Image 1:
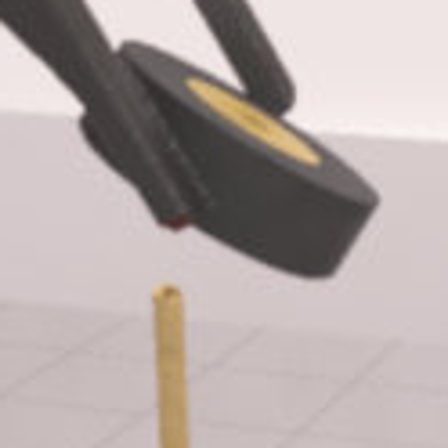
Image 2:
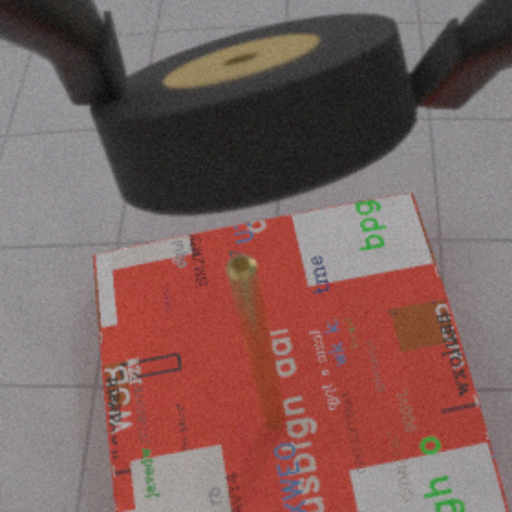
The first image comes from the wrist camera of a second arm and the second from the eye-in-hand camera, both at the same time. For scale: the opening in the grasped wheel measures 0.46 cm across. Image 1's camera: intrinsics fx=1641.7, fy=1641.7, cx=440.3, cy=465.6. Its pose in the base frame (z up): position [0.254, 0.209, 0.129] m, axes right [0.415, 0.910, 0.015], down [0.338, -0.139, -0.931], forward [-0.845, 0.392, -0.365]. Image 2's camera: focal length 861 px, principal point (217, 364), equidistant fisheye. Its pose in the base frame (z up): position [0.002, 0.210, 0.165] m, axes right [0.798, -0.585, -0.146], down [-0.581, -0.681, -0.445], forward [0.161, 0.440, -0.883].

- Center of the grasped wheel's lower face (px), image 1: (207, 201)
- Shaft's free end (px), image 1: (167, 285)
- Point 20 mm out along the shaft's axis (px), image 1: (160, 145)
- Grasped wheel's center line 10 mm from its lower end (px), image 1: (244, 138)
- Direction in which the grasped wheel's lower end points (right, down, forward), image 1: [-0.54, 0.80, 0.25]
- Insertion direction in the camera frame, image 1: [-0.02, 0.93, 0.37]
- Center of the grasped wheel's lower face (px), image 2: (267, 149)
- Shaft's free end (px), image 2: (240, 264)
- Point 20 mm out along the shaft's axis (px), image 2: (219, 173)
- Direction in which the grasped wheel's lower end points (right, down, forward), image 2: [0.29, 0.82, 0.50]
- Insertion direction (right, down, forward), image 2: [0.15, 0.45, 0.88]
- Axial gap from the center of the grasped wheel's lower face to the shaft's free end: 13.8 mm
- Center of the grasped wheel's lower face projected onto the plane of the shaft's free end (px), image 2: (277, 212)
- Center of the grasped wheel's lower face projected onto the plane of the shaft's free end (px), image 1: (210, 299)

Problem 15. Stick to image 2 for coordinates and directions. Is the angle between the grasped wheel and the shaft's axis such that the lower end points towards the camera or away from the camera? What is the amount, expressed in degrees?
Towards, 31°

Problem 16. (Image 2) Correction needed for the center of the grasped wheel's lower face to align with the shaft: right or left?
Left

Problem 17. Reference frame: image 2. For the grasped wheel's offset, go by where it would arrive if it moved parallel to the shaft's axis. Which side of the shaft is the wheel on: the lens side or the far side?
the far side

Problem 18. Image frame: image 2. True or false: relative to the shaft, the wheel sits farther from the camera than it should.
True

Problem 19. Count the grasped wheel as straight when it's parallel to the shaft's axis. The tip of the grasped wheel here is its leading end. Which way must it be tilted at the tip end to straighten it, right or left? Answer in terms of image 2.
left
